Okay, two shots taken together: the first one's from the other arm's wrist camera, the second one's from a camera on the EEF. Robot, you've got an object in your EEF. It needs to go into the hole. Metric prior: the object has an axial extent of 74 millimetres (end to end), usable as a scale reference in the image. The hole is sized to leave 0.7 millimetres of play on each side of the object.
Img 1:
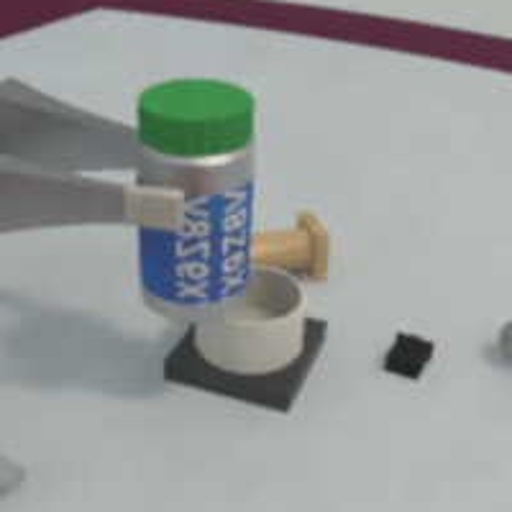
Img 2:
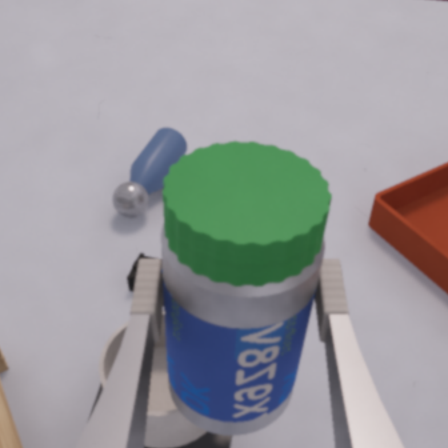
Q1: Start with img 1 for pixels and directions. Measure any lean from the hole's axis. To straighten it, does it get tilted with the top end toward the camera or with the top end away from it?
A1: Top away
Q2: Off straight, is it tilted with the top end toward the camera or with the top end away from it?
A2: Top toward
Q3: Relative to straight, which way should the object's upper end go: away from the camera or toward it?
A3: Its upper end should go away from the camera.
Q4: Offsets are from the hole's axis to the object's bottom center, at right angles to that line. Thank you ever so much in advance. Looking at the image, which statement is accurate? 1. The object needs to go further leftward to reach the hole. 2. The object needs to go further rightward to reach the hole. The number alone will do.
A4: 2
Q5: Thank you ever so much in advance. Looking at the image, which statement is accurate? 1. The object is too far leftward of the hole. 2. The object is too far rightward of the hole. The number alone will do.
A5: 1
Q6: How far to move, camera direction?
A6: 19 mm away from the camera.
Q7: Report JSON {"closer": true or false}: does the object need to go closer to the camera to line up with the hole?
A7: {"closer": false}
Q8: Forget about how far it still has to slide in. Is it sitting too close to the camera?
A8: Yes
